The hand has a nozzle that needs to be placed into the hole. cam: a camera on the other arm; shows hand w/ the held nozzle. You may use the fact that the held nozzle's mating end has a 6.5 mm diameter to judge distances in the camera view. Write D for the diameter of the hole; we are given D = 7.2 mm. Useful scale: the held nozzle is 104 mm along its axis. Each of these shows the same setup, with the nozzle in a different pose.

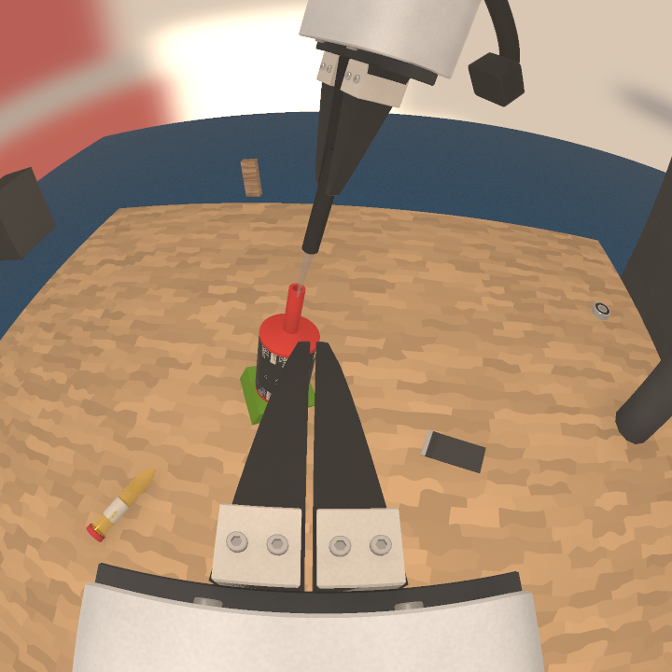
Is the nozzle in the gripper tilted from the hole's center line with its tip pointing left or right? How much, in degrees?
left, 4 degrees
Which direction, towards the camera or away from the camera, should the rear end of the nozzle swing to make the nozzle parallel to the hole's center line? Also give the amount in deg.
away, 1 degree
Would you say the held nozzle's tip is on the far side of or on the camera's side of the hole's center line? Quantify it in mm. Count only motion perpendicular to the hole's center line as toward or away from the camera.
camera's side, 10.0 mm
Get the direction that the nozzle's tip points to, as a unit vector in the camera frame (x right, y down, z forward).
[-0.26, 0.70, 0.67]

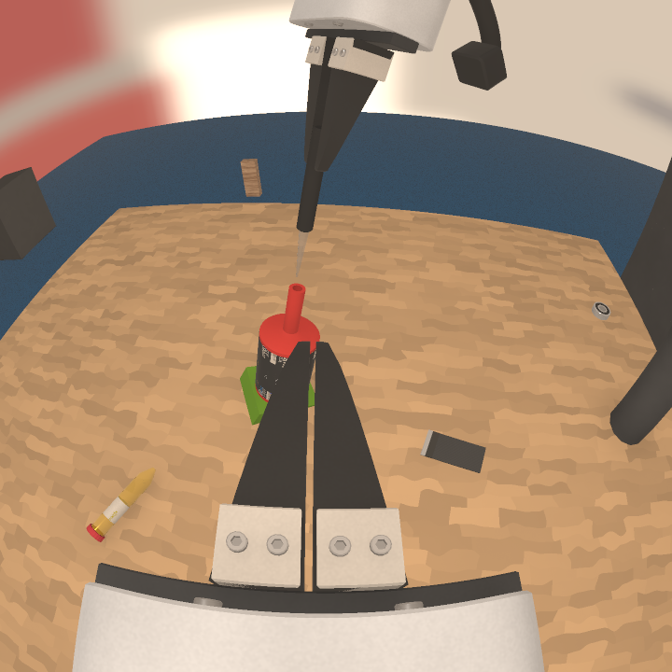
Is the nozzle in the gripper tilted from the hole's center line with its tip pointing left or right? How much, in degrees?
right, 1 degree
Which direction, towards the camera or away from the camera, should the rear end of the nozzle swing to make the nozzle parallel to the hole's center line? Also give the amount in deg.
away, 2 degrees
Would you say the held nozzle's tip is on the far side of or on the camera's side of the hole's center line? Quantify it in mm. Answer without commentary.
camera's side, 0.1 mm
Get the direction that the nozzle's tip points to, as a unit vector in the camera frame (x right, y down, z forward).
[-0.19, 0.70, 0.69]

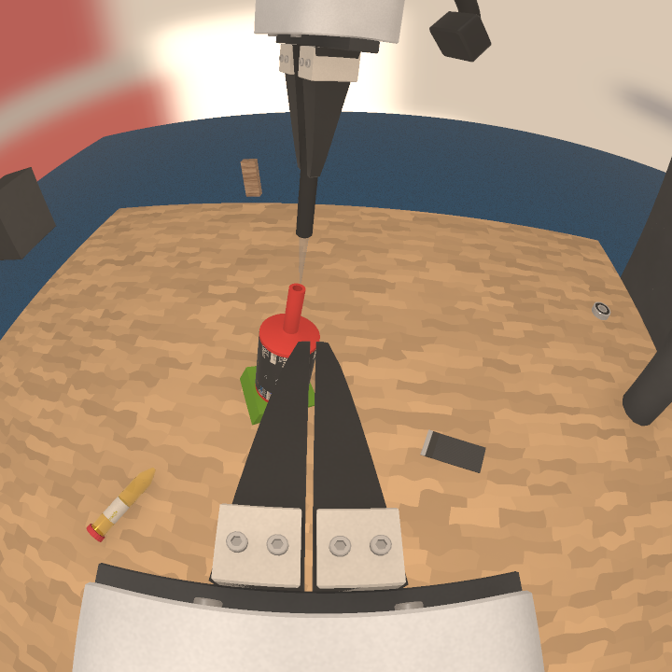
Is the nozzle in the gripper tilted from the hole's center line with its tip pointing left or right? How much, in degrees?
right, 5 degrees
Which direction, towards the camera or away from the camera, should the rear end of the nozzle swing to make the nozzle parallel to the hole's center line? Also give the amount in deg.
away, 1 degree
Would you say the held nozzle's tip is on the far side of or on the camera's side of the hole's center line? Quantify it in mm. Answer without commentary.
far side, 0.3 mm
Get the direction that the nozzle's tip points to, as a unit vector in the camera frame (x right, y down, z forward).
[-0.12, 0.72, 0.68]

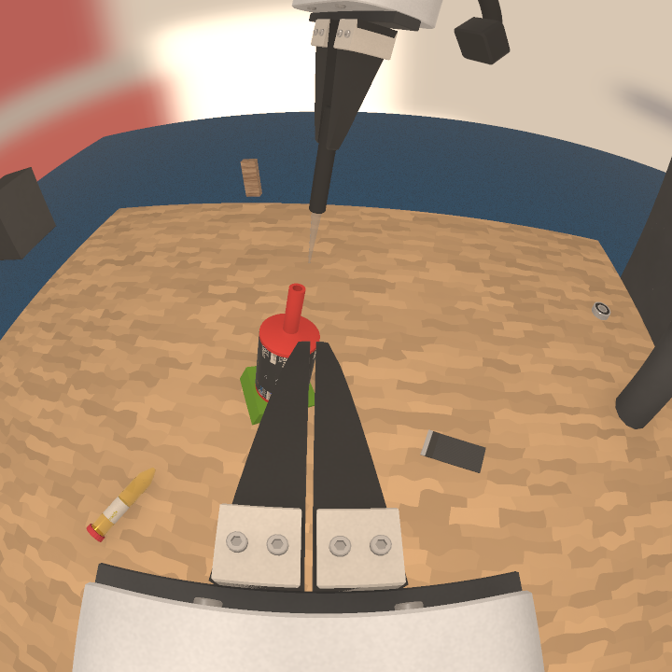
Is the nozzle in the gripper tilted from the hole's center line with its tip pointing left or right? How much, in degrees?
right, 2 degrees
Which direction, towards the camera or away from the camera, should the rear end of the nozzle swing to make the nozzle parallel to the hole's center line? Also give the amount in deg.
towards, 3 degrees
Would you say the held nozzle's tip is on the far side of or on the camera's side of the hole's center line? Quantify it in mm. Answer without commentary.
far side, 1.7 mm
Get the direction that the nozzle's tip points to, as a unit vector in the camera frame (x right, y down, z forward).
[-0.16, 0.76, 0.63]
